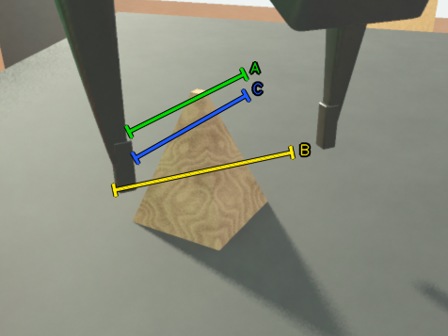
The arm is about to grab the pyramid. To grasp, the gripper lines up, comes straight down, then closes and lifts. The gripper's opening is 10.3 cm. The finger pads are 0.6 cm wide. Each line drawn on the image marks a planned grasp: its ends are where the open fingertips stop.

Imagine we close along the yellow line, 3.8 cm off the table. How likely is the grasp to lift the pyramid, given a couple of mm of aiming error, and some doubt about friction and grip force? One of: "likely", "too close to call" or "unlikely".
unlikely
